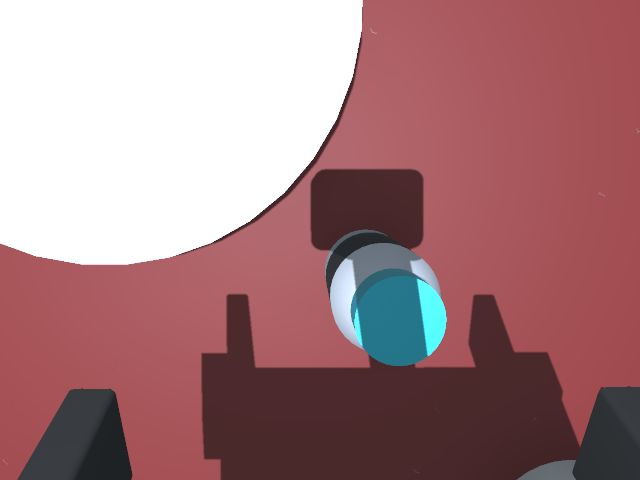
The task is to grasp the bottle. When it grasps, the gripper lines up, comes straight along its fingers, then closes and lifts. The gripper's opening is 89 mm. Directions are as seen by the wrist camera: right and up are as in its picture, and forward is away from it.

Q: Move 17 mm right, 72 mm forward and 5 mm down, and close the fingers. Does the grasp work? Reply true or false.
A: false

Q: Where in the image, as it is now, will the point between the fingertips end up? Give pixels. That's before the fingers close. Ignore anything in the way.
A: [392, 364]

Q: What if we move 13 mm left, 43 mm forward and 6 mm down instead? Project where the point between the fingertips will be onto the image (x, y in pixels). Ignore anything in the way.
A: [297, 391]

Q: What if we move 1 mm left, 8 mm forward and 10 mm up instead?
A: [351, 367]
